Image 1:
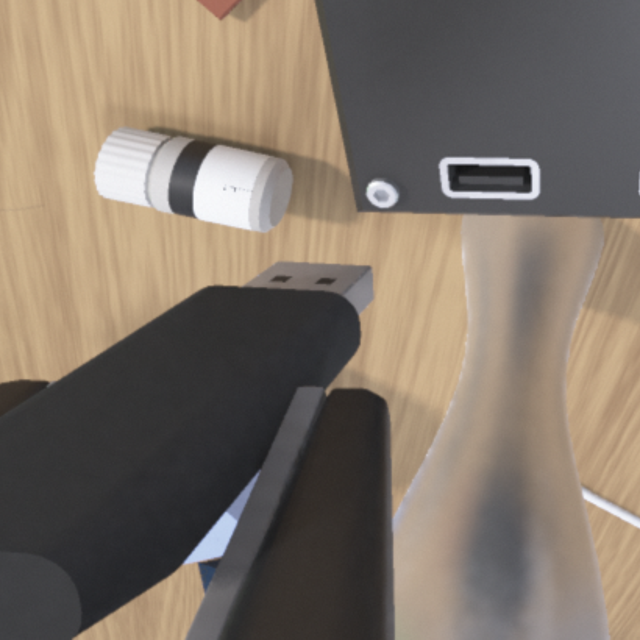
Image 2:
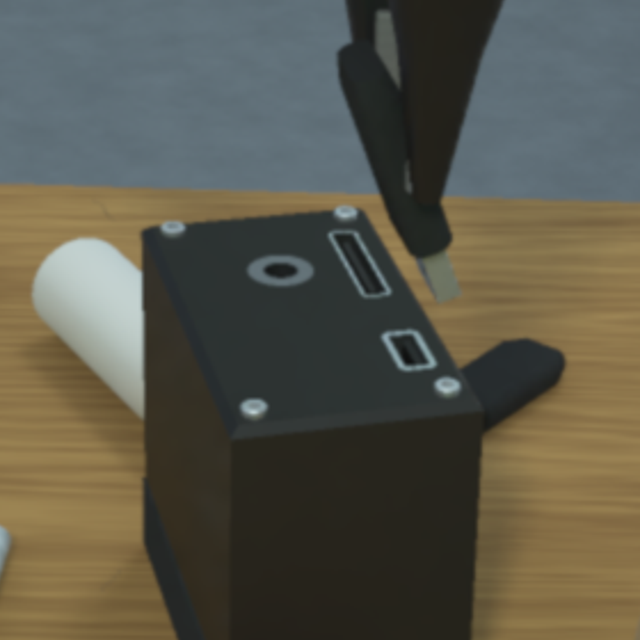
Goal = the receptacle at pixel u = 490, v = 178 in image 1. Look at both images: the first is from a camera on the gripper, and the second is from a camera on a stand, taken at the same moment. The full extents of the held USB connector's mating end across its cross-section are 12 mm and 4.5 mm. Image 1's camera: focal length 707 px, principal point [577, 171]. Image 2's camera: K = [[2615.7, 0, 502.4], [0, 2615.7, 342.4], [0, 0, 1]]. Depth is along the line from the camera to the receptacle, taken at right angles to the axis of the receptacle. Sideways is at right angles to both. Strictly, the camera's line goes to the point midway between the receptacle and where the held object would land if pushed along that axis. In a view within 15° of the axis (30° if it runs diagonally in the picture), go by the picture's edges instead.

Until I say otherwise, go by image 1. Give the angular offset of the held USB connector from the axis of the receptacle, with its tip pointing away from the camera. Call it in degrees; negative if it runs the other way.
+18

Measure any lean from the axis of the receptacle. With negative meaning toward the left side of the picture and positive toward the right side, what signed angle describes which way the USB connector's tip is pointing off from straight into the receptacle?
+11°

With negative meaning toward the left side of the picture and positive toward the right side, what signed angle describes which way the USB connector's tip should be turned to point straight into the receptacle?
-11°

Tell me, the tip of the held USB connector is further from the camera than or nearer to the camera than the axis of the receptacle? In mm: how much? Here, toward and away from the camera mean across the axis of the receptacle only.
further, 6.6 mm
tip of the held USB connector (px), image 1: [326, 280]
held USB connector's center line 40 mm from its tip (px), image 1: [71, 501]
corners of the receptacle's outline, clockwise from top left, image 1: [446, 163], [531, 165], [532, 193], [449, 191]
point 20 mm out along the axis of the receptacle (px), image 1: [468, 267]
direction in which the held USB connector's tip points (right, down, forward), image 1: [0.08, -0.22, 0.97]
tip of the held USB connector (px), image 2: [440, 283]
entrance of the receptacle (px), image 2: [408, 350]
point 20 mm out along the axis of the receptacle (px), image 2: [412, 254]
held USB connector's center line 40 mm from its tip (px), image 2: [374, 99]
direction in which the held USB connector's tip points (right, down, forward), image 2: [0.26, 0.76, 0.60]
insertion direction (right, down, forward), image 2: [-0.05, 0.88, 0.48]
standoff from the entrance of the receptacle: 22.7 mm
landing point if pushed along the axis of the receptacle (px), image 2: [435, 394]
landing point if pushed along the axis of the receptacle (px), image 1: [375, 177]

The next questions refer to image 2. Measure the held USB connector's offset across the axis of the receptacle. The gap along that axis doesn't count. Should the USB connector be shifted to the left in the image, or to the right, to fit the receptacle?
It should be shifted to the left.

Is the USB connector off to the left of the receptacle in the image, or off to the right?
It's off to the right.
